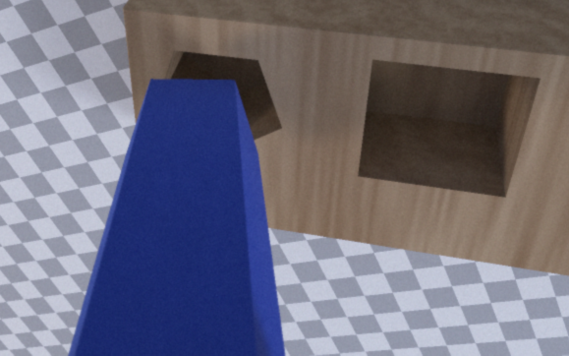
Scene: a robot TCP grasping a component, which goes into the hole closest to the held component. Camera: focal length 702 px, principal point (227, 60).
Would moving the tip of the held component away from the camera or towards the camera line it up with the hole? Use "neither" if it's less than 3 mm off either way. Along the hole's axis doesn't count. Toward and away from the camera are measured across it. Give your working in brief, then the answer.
Tip at (192, 132), hole at (216, 102)
Gap along the axis ≈ 14.8 mm
Pushed straight in, it lands at (204, 102)
Its miss has a component of 4.8 px away from the camera
Scale that way ≈ 2.47 px/mm
Offset = 4.8 / 2.47 = 1.9 mm
Answer: neither

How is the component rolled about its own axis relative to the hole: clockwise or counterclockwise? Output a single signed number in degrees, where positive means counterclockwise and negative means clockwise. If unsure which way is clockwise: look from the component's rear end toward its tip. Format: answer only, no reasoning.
0

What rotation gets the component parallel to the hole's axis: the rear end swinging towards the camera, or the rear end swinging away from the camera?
Away

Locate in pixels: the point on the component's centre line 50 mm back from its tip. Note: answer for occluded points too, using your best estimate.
(185, 220)

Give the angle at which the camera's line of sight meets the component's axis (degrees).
23°

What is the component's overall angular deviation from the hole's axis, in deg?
22°
